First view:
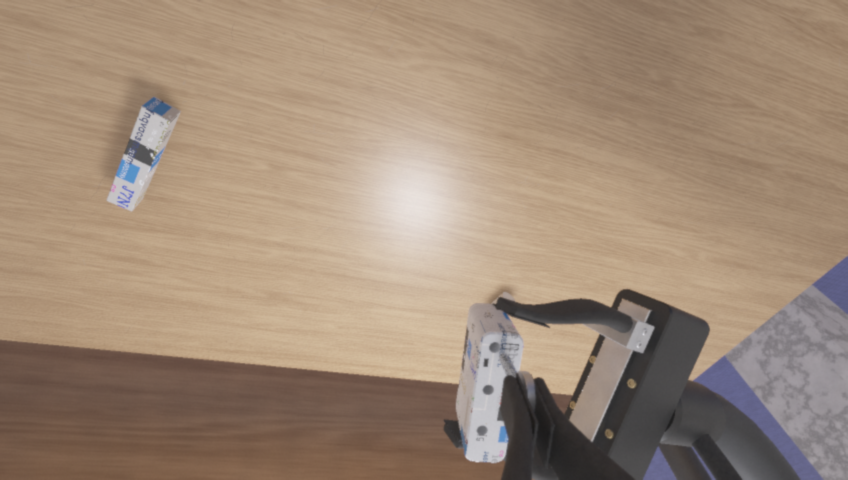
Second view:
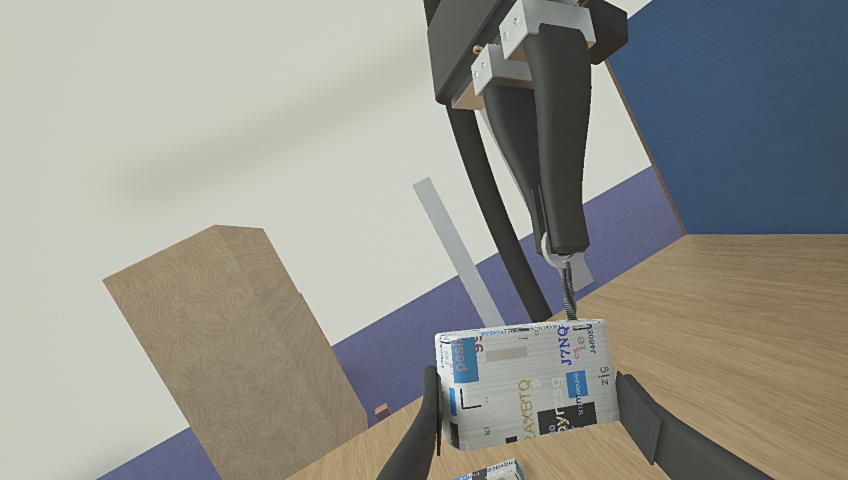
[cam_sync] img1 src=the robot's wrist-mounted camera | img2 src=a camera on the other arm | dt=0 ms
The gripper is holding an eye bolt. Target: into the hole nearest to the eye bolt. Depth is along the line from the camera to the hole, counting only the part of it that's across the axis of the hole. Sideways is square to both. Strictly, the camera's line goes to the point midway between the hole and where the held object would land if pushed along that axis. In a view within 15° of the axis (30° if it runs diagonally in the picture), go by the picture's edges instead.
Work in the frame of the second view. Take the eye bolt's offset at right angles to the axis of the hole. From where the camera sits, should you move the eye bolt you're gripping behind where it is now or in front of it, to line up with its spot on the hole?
Behind
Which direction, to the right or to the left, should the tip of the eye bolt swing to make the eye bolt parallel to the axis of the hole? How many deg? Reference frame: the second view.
right, 1°
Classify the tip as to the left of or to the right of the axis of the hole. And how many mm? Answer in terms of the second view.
left, 0.7 mm
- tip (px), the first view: (504, 357)
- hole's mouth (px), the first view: (494, 347)
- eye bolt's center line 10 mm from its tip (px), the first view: (509, 369)
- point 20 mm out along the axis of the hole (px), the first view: (505, 371)
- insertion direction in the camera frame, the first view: [-0.03, -0.20, 0.98]
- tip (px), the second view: (572, 321)
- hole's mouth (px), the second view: (574, 320)
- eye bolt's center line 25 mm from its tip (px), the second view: (564, 258)
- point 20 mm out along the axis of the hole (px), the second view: (567, 271)
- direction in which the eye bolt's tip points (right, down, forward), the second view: [0.06, 0.98, -0.17]
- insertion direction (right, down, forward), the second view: [0.08, 0.98, -0.16]
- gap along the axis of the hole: 0.2 mm
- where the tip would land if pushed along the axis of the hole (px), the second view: (572, 321)
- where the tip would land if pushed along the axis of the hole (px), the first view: (503, 357)
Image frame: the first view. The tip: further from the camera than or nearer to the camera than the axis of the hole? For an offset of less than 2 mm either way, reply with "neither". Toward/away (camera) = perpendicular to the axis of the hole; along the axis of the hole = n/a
further
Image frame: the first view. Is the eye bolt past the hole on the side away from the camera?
Yes
